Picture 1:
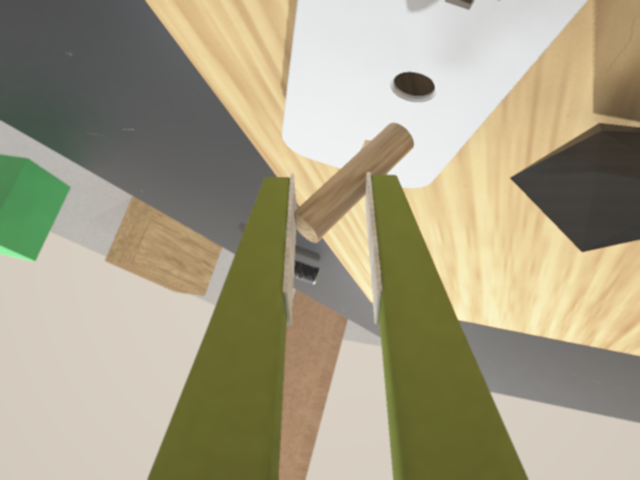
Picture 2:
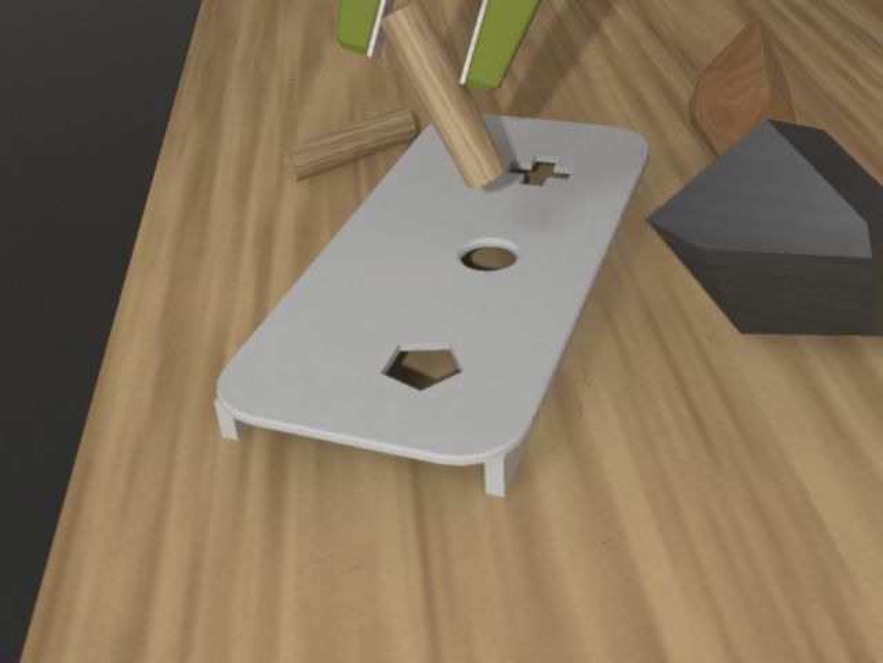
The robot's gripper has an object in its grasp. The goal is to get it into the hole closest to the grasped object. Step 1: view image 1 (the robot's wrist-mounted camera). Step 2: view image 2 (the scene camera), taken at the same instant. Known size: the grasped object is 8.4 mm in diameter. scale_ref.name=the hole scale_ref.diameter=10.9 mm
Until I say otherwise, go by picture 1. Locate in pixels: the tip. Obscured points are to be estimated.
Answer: [400, 137]
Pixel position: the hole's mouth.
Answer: [413, 87]
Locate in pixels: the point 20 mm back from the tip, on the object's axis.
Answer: [345, 188]
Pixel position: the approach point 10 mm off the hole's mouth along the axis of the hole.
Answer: [404, 120]
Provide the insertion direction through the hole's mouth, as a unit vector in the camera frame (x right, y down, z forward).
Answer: [0.27, -0.91, 0.31]
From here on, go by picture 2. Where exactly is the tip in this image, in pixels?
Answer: [487, 176]
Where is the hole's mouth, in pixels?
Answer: [488, 254]
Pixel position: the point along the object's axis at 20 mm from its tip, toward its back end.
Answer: [436, 80]
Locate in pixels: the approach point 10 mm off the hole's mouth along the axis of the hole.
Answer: [487, 208]
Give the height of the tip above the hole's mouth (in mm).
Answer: 16
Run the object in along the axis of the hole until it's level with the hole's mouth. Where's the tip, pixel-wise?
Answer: [489, 249]
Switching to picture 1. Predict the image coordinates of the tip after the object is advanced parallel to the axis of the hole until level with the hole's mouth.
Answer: [414, 83]
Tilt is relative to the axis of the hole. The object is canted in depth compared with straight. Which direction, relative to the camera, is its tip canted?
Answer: Away from the camera
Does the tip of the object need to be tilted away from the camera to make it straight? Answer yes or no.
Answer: no
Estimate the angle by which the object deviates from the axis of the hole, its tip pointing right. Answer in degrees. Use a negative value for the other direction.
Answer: 27
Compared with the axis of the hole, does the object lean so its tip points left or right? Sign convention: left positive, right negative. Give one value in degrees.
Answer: -27
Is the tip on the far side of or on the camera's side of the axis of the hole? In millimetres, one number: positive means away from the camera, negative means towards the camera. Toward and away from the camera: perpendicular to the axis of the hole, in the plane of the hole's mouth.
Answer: -2
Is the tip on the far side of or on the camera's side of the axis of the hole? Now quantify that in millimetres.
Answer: 2 mm to the camera's side
